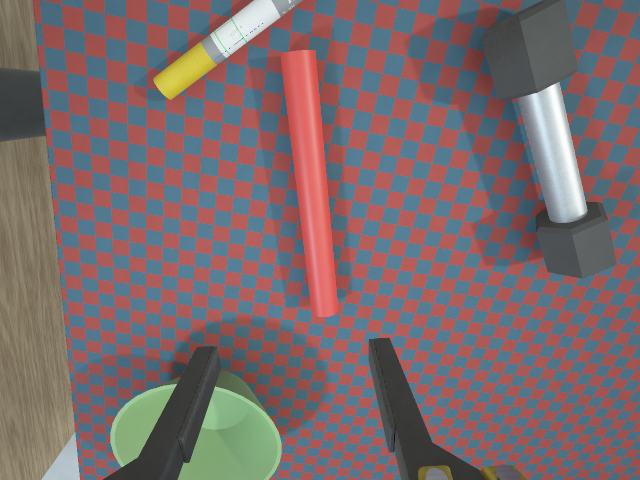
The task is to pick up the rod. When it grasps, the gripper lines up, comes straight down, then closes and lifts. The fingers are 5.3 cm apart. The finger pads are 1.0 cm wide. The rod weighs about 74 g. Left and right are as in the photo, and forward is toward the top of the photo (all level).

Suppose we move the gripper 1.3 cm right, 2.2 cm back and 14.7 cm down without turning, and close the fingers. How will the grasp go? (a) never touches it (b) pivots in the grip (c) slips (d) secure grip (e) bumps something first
c
